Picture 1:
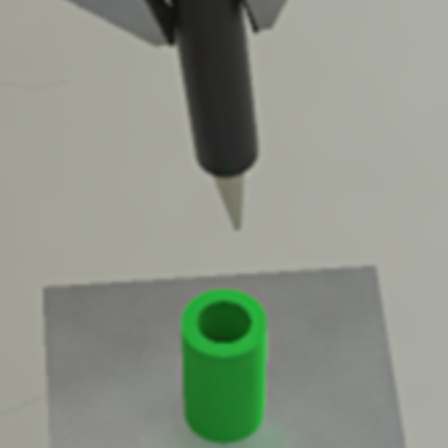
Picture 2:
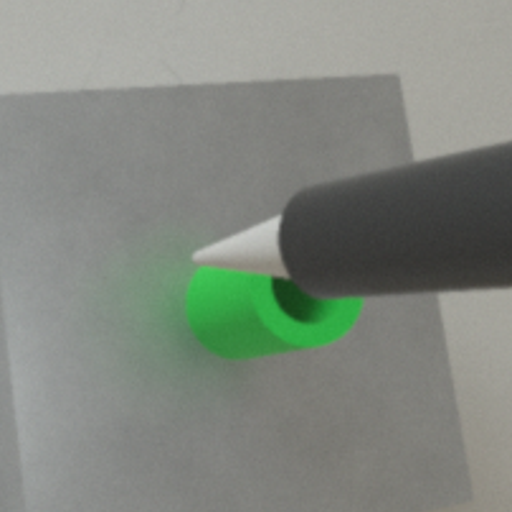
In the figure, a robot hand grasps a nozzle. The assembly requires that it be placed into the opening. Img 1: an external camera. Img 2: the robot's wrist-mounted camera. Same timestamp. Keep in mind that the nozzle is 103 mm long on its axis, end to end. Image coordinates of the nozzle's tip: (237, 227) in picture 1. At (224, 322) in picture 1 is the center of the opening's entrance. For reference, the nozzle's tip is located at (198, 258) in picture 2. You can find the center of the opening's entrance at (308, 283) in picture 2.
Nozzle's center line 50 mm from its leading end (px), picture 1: (219, 97)
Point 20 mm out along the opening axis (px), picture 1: (224, 262)
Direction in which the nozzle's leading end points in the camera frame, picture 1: [0.07, 0.36, 0.93]
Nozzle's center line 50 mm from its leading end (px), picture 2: (433, 225)
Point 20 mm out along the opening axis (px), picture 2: (365, 265)
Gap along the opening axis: 8.5 mm
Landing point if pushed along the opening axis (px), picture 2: (181, 267)
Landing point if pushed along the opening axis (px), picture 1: (237, 252)

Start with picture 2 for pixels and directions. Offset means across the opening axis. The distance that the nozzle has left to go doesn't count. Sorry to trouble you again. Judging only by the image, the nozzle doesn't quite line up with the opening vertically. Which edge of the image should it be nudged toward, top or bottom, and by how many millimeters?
Bottom, 9.1 mm

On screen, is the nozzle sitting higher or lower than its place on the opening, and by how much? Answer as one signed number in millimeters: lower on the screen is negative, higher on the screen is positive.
+9.1 mm

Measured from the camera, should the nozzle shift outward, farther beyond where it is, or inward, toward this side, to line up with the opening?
Outward

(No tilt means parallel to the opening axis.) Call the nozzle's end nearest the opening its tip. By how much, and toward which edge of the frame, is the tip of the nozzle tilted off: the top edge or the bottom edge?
8° toward the top edge

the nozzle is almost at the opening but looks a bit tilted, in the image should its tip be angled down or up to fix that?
its tip should be angled down.

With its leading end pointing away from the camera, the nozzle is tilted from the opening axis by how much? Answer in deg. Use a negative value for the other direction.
-9

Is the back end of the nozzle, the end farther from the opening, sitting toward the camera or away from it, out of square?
Away from it

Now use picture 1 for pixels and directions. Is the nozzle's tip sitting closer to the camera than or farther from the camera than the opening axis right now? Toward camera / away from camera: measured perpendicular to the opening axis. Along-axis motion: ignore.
Farther

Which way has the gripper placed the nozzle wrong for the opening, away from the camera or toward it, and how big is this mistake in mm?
Away from the camera, 20.3 mm.
